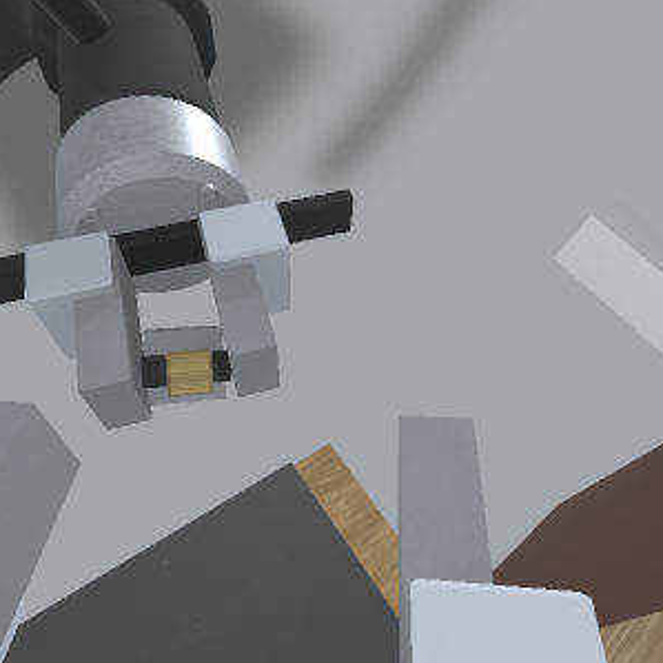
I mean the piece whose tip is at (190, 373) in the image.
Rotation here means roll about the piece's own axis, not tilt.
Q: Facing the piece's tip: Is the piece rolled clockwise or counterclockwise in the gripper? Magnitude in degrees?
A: 10 deg clockwise
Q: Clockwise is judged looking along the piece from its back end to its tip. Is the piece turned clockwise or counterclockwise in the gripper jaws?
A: Counterclockwise
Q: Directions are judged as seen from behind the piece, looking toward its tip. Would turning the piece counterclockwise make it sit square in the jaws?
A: No
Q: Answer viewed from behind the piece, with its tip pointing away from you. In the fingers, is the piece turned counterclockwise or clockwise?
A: Counterclockwise
